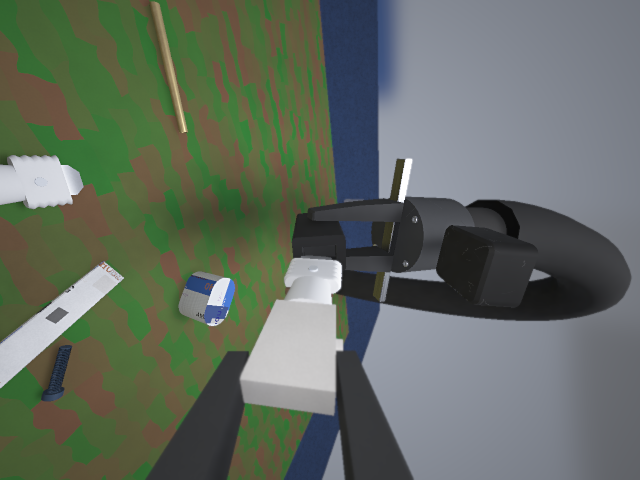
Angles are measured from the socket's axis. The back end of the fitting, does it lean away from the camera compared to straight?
Yes
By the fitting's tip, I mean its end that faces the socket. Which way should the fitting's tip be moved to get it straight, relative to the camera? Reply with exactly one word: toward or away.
away
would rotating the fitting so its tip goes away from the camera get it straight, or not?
yes
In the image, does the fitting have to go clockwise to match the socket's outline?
No.
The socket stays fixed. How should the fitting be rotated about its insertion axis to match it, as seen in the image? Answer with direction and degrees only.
counterclockwise 4 degrees
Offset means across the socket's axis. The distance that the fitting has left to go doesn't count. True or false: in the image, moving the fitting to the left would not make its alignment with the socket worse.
False
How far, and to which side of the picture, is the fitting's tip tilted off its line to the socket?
8° to the right
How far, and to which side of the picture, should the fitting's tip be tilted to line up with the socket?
8° to the left
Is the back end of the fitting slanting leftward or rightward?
It slants leftward.
